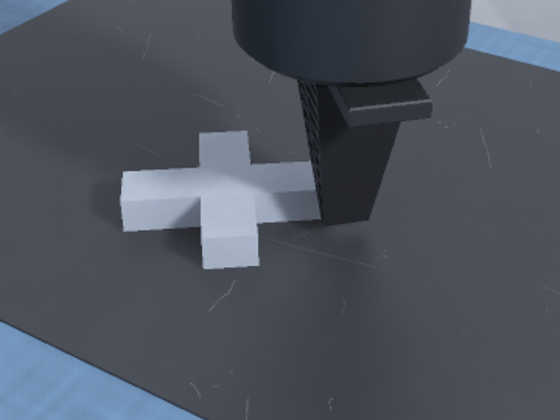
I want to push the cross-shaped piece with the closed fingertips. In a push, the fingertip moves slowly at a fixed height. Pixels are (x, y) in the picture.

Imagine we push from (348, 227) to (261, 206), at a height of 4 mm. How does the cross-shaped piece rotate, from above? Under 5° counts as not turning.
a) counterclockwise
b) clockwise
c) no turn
a
